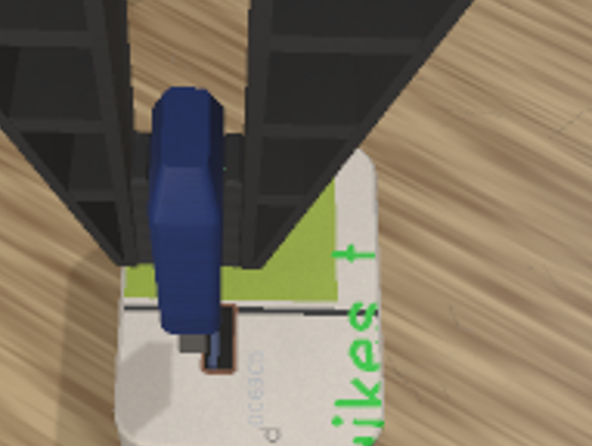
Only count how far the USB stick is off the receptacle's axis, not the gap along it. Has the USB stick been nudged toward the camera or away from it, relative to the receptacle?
Toward it
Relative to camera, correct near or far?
Far
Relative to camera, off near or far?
Near
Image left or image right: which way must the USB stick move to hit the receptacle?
Image right
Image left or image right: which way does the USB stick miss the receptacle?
Image left
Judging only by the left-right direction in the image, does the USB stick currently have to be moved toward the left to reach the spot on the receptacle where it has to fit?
No
